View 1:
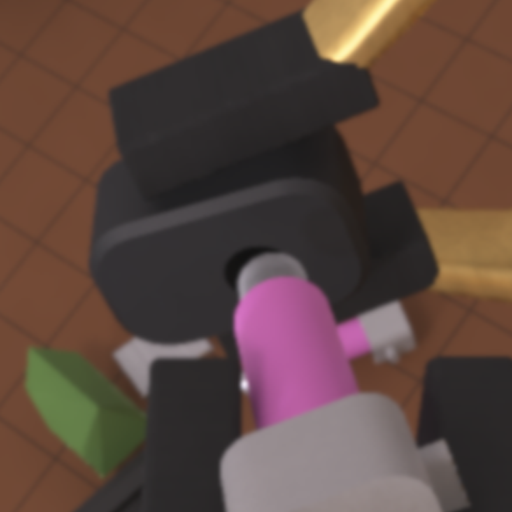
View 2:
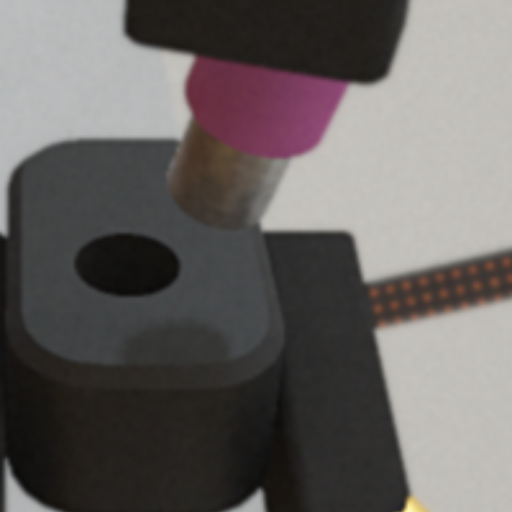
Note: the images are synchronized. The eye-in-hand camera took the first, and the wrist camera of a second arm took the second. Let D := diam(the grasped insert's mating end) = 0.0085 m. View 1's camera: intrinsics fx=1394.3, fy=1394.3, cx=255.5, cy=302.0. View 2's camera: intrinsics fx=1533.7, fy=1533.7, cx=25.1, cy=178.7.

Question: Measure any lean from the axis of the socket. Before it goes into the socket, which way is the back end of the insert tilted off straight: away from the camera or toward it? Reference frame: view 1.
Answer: The back end is tilted 15° toward the camera.
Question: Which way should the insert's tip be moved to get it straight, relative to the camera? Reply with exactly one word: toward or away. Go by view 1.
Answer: toward
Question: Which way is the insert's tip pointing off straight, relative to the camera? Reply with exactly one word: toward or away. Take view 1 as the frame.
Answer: away
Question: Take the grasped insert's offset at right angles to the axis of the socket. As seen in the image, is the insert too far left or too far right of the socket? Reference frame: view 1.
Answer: Too far right
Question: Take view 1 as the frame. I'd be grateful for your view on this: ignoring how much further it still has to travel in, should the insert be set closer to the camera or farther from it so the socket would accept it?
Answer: farther
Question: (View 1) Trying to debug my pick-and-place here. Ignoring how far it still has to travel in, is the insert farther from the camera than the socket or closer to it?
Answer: Closer
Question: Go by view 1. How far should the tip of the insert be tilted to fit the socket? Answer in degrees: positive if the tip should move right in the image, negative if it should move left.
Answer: +6°
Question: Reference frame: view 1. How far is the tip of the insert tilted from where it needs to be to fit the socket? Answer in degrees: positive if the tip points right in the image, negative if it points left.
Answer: -6°
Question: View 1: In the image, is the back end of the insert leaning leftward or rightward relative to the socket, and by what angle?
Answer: Rightward, 6°
